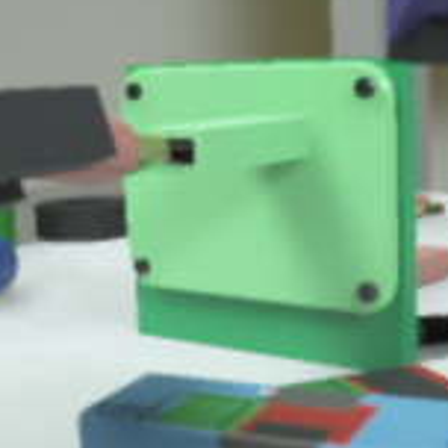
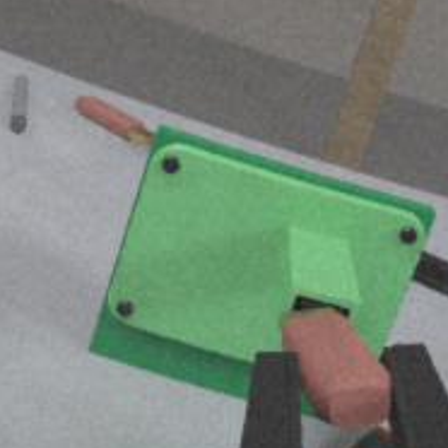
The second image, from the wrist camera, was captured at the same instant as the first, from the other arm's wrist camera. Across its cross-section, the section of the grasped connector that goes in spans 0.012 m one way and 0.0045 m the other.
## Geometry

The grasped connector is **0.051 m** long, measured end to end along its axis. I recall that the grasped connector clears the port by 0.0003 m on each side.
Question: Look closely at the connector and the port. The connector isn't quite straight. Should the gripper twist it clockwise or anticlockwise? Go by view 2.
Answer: clockwise

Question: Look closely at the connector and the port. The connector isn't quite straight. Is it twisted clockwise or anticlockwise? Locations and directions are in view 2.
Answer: anticlockwise

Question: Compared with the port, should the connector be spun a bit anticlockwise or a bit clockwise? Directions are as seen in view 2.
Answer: clockwise

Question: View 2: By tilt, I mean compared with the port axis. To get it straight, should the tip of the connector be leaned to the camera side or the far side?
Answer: Lean it 7° to the camera side.

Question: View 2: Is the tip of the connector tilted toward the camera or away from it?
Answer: away

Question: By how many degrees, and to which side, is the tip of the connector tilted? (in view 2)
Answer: 9° to the left

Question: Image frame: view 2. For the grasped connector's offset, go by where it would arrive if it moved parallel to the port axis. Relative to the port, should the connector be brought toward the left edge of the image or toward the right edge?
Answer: It should be brought toward the right edge.

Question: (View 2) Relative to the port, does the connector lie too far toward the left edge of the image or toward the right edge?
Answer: It lies too far toward the left edge.

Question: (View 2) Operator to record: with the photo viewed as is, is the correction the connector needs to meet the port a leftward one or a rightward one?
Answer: Rightward
